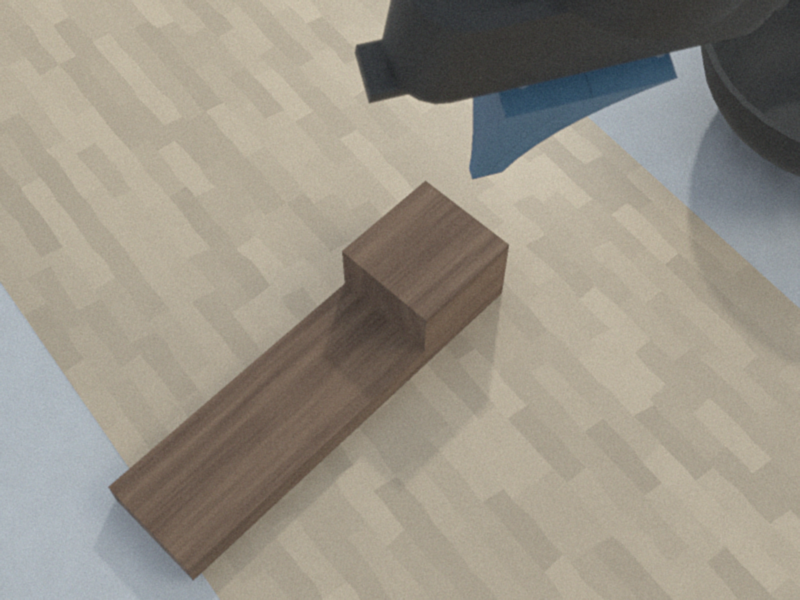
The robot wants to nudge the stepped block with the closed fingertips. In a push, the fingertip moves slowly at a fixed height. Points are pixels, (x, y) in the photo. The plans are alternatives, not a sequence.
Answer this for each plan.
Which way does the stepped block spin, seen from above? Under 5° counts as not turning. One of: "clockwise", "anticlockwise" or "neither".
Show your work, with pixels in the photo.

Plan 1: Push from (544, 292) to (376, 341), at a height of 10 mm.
Center of mass: (355, 341)
Looking along the push, its line passes 2 mm left of the center of mass.
The fingertip meets that side 62° from head-on, so it slides along it, and the force ends up right of the center of mass.
That turns it counterclockwise.
Answer: anticlockwise

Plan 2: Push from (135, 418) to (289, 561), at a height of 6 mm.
Center of mass: (355, 341)
Looking along the push, its line passes 77 mm right of the center of mass.
Pushing on the right turns it counterclockwise.
Answer: anticlockwise

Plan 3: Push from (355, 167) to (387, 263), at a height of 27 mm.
Center of mass: (355, 341)
Looking along the push, its line passes 19 mm left of the center of mass.
Pushing on the left turns it clockwise.
Answer: clockwise

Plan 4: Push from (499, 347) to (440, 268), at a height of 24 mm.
Center of mass: (355, 341)
Looking along the push, its line passes 42 mm right of the center of mass.
Pushing on the right turns it counterclockwise.
Answer: anticlockwise

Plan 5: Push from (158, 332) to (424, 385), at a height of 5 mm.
Center of mass: (355, 341)
Looking along the push, its line passes 9 mm right of the center of mass.
Pushing on the right turns it counterclockwise.
Answer: anticlockwise

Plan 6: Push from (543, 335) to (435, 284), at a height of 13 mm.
Center of mass: (355, 341)
Looking along the push, its line passes 37 mm right of the center of mass.
Pushing on the right turns it counterclockwise.
Answer: anticlockwise

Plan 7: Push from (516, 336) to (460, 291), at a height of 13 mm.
Center of mass: (355, 341)
Looking along the push, its line passes 44 mm right of the center of mass.
Pushing on the right turns it counterclockwise.
Answer: anticlockwise
